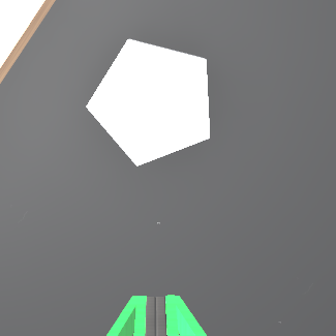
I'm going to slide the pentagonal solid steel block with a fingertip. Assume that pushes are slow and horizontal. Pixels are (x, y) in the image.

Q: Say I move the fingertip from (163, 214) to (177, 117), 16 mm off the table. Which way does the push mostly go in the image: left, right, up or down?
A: up

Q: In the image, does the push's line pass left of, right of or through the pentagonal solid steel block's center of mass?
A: Right of it

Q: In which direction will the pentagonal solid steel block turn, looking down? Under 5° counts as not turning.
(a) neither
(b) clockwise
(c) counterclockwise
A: c
